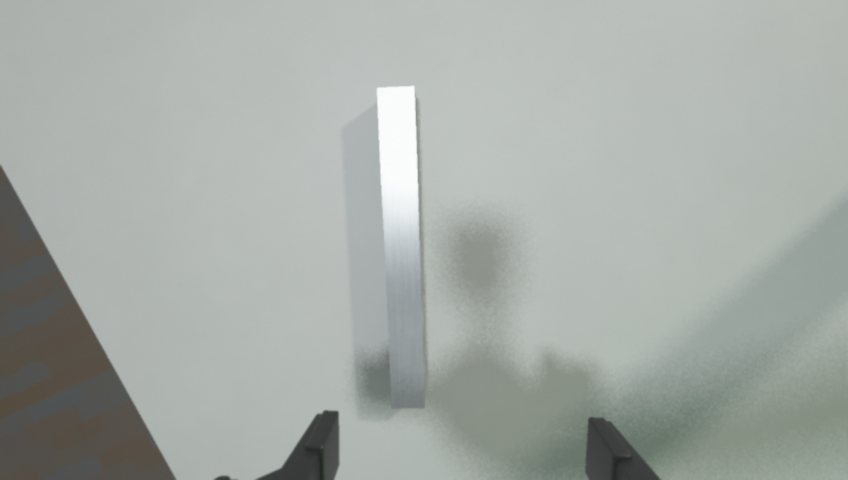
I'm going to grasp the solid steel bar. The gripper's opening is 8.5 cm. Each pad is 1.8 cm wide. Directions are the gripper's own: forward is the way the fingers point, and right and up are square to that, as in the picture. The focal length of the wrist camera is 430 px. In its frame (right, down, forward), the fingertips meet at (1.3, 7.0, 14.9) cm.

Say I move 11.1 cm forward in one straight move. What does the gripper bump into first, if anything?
Nothing

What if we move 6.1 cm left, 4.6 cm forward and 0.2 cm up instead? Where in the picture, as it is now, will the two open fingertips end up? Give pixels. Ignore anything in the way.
(231, 370) and (416, 375)
